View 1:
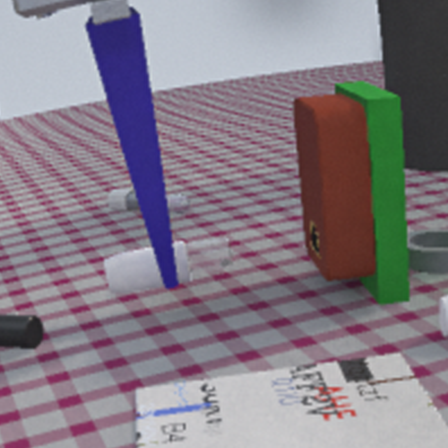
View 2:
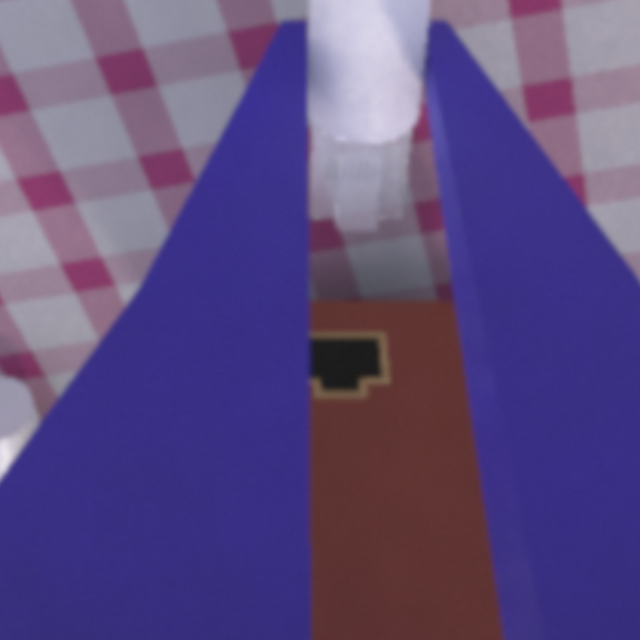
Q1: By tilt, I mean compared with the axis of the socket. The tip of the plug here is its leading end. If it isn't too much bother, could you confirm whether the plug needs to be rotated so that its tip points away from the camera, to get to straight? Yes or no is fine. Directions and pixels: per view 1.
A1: Yes

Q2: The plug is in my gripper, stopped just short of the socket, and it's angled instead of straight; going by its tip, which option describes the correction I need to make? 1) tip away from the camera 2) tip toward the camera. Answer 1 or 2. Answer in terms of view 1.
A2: 1

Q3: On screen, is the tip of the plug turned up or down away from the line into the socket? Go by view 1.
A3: up

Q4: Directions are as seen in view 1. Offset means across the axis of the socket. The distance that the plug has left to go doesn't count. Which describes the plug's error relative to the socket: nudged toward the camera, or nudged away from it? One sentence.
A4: It's nudged away from the camera.
